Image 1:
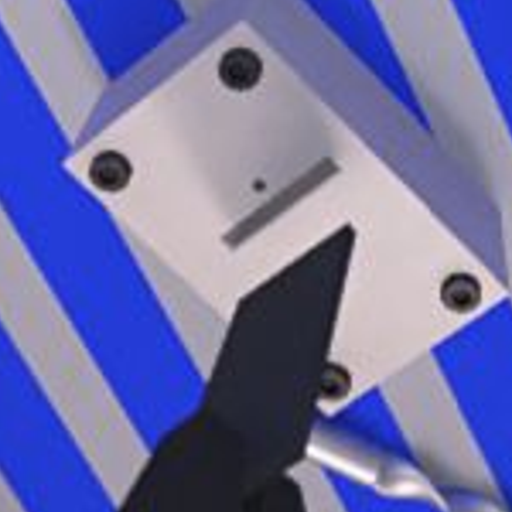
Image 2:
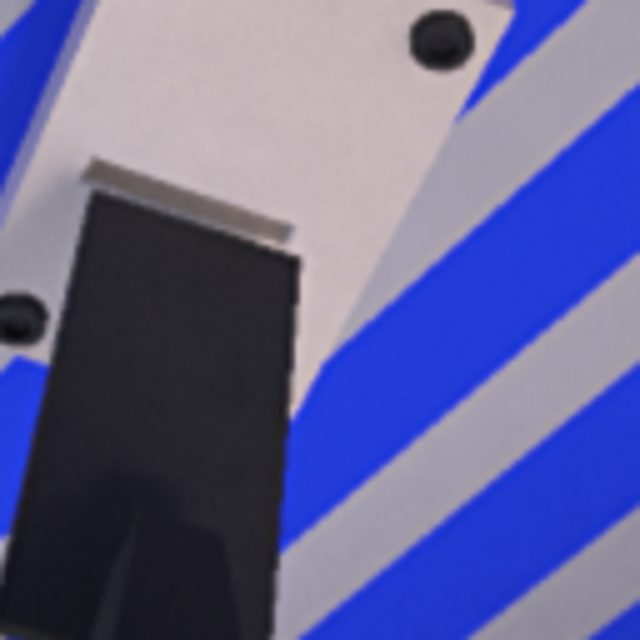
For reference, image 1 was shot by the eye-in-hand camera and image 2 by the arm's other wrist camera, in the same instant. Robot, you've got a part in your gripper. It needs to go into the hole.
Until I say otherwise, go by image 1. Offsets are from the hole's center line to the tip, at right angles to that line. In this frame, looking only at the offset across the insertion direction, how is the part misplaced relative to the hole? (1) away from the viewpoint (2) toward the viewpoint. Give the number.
1
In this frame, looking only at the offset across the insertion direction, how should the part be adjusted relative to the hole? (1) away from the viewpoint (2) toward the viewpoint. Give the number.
2
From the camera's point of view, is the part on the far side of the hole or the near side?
The far side
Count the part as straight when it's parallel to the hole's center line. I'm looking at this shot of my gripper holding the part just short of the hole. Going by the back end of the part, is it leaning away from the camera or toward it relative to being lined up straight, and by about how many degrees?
Toward the camera, 3°
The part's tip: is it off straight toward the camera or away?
Away, by 3°.
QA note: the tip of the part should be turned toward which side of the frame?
Left
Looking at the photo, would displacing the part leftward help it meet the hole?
Yes
